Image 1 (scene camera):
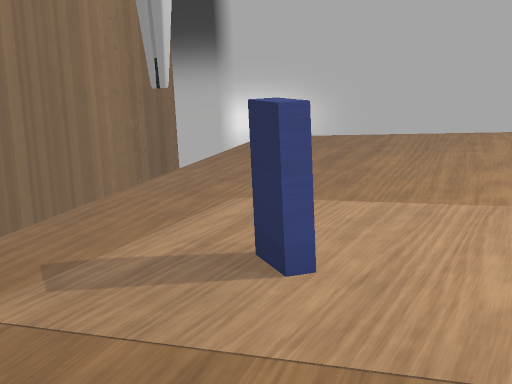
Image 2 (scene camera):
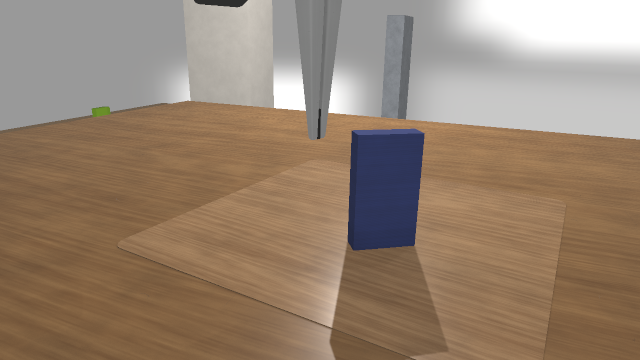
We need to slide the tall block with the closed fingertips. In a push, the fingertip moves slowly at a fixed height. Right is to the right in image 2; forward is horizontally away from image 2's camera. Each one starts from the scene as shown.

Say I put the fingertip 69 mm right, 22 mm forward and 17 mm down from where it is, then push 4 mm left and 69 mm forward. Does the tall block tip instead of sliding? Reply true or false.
true

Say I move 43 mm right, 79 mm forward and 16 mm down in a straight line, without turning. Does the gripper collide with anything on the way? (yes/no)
yes

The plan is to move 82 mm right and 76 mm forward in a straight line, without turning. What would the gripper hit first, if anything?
Nothing
